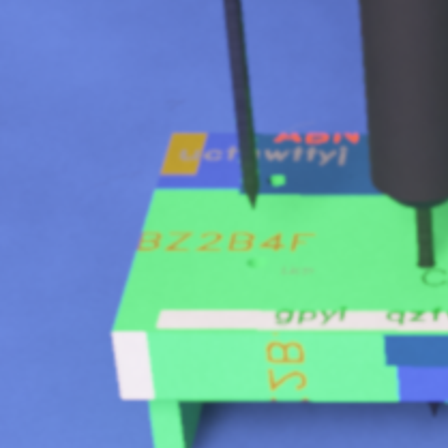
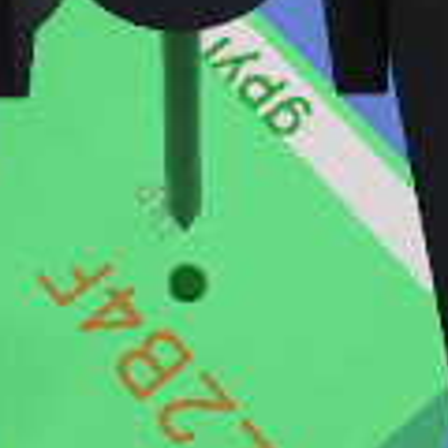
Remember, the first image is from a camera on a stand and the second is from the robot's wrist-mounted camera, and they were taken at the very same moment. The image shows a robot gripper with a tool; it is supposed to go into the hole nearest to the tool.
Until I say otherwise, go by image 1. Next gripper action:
It's lined up and straight, so slide it straight in.
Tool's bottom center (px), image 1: x=253, y=209
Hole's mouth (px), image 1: x=257, y=262
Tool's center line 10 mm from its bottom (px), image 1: x=244, y=121
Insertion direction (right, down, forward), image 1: [0.00, 0.76, 0.65]
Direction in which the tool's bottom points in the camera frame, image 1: [0.01, 0.76, 0.64]
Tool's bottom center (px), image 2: x=184, y=229
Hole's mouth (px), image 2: x=187, y=283
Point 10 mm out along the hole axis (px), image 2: x=186, y=197
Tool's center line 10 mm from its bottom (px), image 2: x=182, y=138
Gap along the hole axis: 6 mm
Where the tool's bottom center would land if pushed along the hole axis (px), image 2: x=185, y=281
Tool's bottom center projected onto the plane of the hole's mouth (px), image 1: x=258, y=262
